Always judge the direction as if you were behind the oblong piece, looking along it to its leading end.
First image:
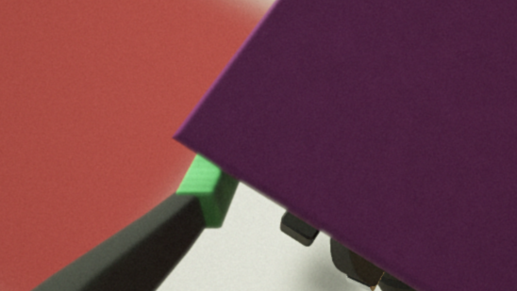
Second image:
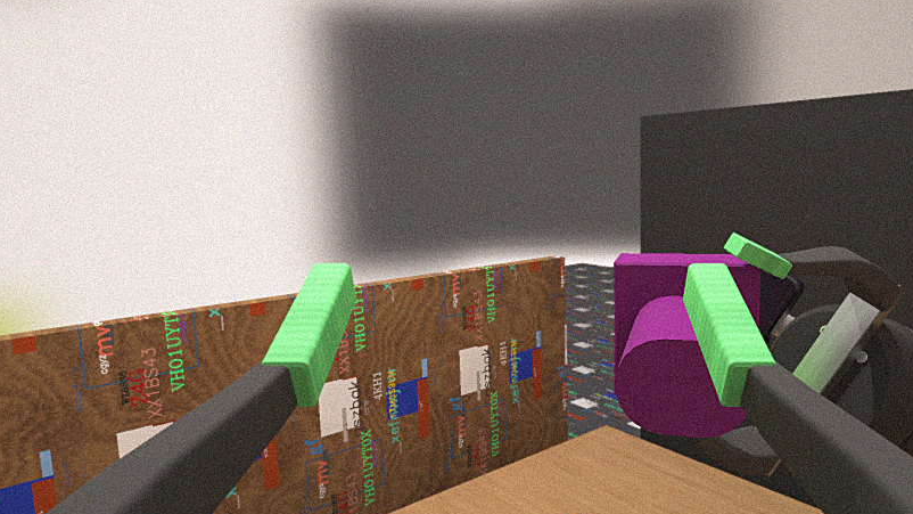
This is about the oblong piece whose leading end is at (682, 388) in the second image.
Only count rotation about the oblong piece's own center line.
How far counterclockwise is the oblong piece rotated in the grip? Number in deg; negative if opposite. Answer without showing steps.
-30

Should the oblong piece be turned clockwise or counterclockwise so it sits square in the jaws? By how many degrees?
30° counterclockwise
